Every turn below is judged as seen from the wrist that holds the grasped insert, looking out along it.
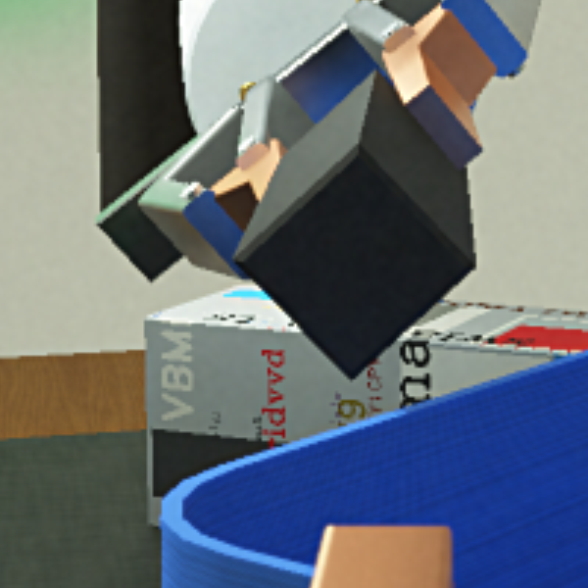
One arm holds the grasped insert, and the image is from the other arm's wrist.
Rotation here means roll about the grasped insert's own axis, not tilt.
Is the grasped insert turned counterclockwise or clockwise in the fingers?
Clockwise
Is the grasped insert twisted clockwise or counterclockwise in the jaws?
Clockwise
